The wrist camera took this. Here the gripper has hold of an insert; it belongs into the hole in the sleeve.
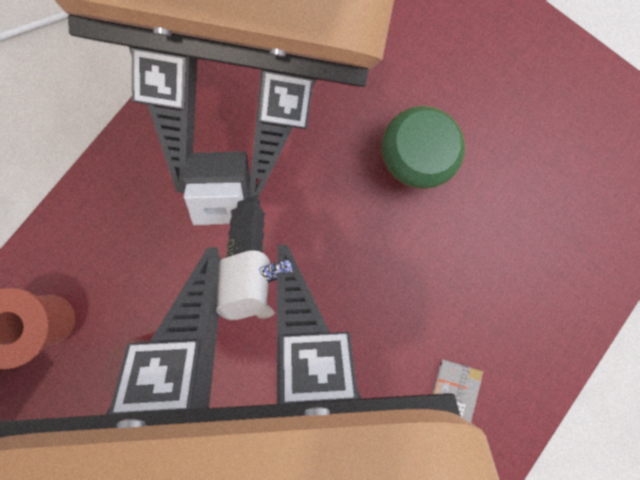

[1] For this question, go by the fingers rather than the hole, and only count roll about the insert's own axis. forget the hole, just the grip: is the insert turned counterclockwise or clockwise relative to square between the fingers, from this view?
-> counterclockwise
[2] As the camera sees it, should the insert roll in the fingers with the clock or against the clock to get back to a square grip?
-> with the clock
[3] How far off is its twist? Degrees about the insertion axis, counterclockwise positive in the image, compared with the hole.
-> +22
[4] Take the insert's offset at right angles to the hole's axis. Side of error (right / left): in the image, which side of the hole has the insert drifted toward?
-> Right
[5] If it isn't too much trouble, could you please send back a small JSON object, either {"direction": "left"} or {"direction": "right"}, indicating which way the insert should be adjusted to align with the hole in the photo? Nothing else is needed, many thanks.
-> {"direction": "left"}
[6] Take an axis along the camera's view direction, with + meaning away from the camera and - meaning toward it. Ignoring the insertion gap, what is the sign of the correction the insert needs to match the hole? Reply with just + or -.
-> +
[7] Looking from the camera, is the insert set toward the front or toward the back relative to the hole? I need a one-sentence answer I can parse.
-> It is set toward the front.
